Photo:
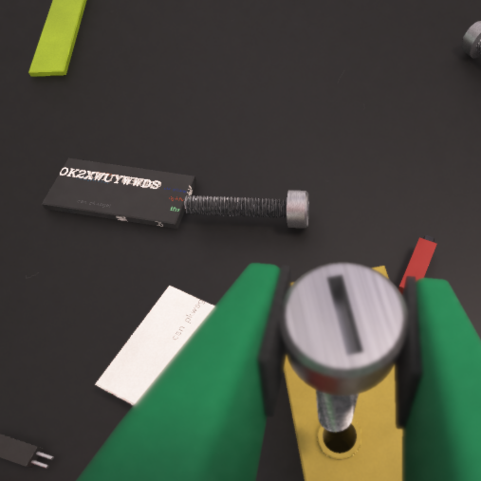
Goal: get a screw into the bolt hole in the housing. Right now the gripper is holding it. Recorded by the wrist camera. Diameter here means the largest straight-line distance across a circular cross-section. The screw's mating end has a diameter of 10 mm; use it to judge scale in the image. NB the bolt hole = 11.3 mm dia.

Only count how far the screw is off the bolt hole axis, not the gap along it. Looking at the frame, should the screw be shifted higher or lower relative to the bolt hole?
Lower

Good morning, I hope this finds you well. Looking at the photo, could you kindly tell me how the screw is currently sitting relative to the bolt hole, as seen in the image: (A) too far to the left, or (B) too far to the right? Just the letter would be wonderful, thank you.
A
